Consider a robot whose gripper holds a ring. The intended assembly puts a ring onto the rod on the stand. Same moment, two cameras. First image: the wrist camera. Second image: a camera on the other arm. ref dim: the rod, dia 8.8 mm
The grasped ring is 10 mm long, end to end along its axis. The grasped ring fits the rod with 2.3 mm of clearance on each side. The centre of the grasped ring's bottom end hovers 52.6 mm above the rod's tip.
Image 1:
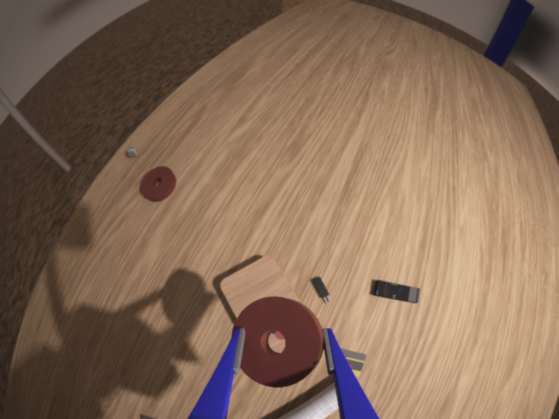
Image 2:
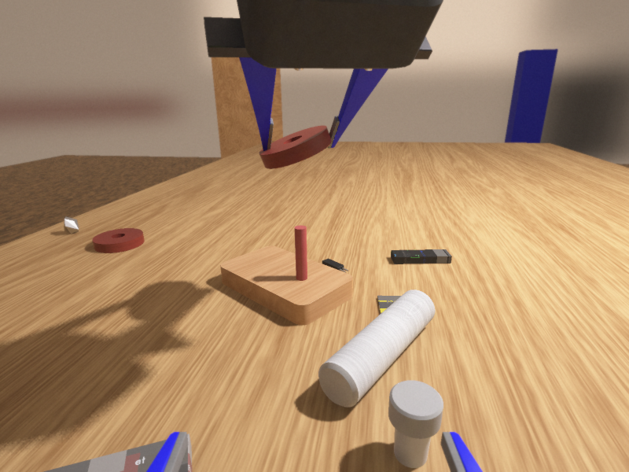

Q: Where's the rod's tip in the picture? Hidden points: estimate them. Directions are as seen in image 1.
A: (281, 334)

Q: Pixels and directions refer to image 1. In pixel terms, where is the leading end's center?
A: (279, 341)

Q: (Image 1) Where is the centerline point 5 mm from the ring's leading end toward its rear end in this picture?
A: (276, 341)

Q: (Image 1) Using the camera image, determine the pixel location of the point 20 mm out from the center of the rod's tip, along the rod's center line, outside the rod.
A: (280, 336)

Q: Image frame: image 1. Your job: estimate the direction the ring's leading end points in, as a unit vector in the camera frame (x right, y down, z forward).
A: [0.34, 0.40, 0.85]

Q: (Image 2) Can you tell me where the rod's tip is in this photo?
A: (300, 227)

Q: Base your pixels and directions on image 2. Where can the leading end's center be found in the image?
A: (298, 153)

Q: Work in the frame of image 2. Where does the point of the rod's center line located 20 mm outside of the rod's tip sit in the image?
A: (299, 200)

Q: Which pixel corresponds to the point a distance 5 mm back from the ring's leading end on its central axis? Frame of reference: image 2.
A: (295, 146)

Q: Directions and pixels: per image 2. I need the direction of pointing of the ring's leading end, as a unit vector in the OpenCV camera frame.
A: [0.34, 0.85, 0.41]

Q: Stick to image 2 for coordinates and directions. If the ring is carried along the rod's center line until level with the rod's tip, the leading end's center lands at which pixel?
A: (300, 227)

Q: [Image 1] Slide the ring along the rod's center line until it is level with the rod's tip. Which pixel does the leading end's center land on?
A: (280, 334)

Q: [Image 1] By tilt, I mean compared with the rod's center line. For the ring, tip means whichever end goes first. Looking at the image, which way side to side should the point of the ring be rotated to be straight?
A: Left

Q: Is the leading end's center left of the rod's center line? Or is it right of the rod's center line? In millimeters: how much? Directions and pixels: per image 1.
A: 0.2 mm left

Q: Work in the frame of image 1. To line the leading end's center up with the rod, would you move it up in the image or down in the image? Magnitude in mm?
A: 0.0 mm

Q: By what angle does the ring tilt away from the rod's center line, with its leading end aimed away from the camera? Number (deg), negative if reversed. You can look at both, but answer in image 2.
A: 4

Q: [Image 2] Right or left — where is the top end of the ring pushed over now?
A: It is pushed over to the left.
